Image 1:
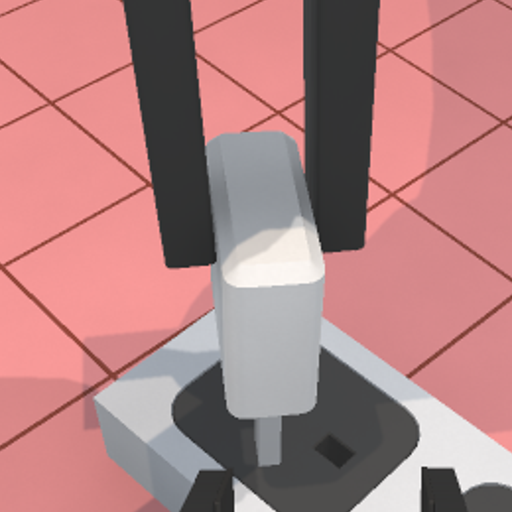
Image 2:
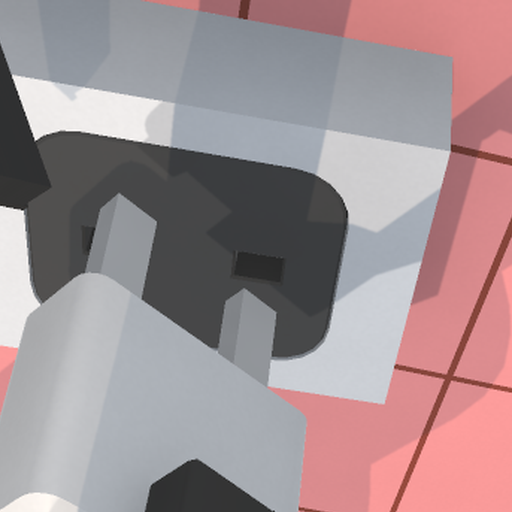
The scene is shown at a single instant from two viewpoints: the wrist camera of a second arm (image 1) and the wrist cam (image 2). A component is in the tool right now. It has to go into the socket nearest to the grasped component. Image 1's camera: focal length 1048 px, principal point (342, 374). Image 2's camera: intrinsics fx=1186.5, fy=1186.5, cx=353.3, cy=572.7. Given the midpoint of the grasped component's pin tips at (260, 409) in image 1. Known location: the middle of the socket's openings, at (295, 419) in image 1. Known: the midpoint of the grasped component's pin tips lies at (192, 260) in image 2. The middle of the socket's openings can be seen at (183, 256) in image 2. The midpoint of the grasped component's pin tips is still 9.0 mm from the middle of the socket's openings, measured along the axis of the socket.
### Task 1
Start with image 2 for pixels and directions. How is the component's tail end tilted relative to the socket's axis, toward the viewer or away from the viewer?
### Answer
away
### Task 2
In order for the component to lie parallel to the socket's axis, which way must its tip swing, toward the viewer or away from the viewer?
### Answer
away
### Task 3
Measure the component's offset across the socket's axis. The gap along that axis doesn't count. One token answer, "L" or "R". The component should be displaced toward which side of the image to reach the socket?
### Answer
L
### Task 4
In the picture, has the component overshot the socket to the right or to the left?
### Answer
It has overshot to the right.
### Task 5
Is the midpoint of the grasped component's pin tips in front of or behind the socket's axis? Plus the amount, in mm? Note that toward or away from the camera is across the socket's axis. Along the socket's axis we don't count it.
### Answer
in front, 7.8 mm
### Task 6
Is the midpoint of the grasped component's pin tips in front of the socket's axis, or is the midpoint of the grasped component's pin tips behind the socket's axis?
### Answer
in front
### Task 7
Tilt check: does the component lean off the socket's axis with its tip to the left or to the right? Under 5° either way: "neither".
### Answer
neither
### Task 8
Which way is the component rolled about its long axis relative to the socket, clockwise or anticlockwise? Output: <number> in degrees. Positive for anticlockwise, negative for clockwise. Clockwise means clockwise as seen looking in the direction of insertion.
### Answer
-38
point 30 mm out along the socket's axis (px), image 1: (295, 325)
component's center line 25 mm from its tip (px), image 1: (261, 322)
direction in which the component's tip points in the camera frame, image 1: [-0.06, 0.65, 0.76]
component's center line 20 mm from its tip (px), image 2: (173, 370)
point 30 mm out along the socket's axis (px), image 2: (151, 407)
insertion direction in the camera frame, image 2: [0.06, -0.82, 0.57]
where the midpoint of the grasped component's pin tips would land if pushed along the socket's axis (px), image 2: (201, 217)
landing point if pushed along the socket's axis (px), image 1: (261, 435)
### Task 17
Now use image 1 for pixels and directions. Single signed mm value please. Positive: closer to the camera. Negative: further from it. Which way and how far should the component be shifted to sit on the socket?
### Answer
-3.7
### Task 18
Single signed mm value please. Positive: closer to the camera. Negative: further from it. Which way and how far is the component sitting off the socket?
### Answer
3.7
